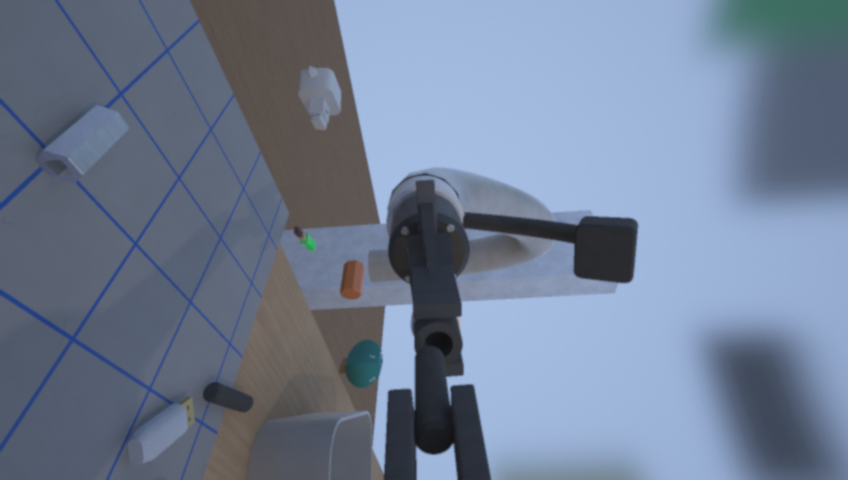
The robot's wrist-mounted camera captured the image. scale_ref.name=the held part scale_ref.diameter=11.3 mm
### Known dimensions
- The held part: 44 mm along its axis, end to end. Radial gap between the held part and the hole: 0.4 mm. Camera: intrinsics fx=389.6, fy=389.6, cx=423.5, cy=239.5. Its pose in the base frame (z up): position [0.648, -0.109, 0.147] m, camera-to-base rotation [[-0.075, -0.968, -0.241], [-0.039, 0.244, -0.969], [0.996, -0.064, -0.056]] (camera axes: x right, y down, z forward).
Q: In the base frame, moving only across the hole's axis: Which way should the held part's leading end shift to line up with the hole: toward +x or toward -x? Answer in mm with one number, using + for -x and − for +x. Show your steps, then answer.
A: Move to the right ≈ 4.2 mm, along [0.01, -0.06, 1.00]
Move further from the camera ≈ 0.0 mm, along [-1.00, 0.00, 0.01]
x: 4.2 × 0.01 + 0.0 × -1.0 = 0.0 mm
Final answer: 0.0
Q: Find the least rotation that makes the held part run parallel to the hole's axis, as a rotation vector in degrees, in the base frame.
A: [0, 0, 0]
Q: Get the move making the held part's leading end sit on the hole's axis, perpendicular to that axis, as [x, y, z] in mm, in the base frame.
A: [0.1, -0.3, 4.1]
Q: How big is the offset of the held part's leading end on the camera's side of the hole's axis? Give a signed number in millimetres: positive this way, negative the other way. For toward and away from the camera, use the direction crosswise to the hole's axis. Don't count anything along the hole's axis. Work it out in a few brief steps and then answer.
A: Leading end at (429,357), hole at (438,344)
Gap along the axis ≈ 8.7 mm
Pushed straight in, it lands at (428,346)
Its miss has a component of 0.1 px further from the camera
Scale that way ≈ 2.23 px/mm
Offset = 0.1 / 2.23 = 0.0 mm
Final answer: 0.0
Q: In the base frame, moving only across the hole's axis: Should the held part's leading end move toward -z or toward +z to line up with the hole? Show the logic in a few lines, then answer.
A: Move to the right ≈ 4.2 mm, along [0.01, -0.06, 1.00]
Move further from the camera ≈ 0.0 mm, along [-1.00, 0.00, 0.01]
z: 4.2 × 1.0 + 0.0 × 0.01 = 4.2 mm
Final answer: +z
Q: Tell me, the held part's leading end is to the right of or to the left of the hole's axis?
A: Left
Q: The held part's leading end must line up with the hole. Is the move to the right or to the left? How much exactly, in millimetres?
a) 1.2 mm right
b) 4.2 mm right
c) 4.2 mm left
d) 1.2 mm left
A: b
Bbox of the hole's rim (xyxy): [423, 331, 453, 358]
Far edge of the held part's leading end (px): (430,367)
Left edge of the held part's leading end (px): (417,358)
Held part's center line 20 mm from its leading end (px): (431,389)
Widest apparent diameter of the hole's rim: 30 px
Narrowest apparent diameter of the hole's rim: 27 px
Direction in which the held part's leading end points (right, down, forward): [-0.02, -0.24, 0.97]
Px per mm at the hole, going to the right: 2.5
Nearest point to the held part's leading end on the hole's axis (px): (439,356)
